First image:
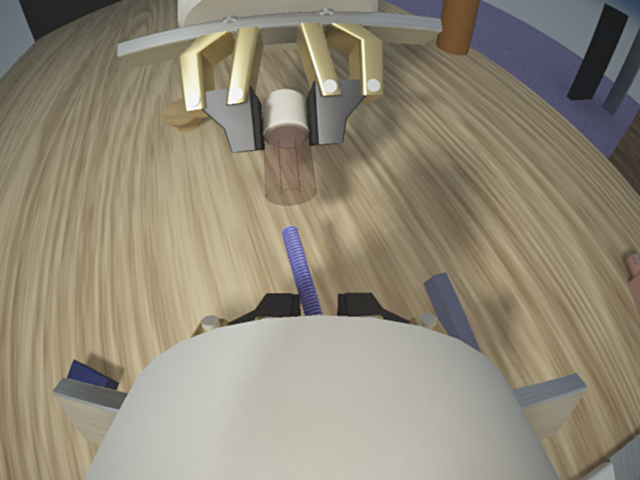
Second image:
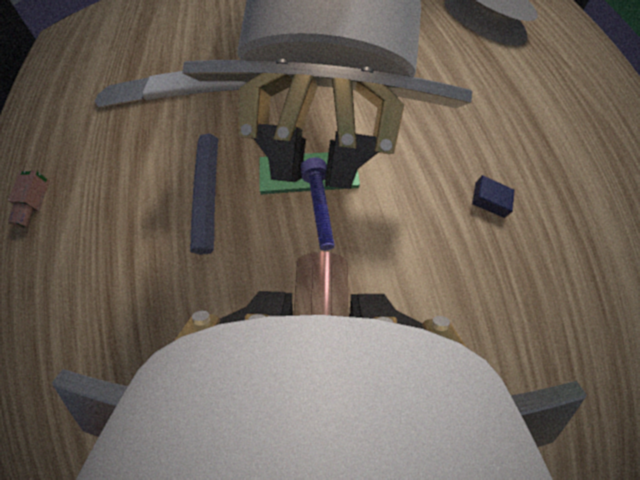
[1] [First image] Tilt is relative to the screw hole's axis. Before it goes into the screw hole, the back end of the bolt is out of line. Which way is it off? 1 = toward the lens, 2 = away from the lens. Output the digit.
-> 1
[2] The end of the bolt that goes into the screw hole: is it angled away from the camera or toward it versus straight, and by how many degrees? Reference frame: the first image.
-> Away from the camera, 7°
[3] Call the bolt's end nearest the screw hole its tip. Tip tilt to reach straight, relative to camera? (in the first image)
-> 7° toward the camera.
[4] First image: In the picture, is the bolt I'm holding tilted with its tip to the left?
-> Yes
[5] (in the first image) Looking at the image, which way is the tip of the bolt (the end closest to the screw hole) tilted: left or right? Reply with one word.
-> left
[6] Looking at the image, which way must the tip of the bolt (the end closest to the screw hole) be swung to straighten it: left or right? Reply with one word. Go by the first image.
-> right
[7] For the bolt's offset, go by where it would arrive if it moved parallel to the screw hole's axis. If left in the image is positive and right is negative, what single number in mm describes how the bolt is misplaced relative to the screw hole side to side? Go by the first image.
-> +1.7 mm
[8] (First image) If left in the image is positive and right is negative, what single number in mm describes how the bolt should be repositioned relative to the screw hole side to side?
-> -1.7 mm
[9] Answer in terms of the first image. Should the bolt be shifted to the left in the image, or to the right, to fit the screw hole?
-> It should be shifted to the right.
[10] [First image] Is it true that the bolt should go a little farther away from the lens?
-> No
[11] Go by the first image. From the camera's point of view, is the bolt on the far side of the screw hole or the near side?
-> The far side
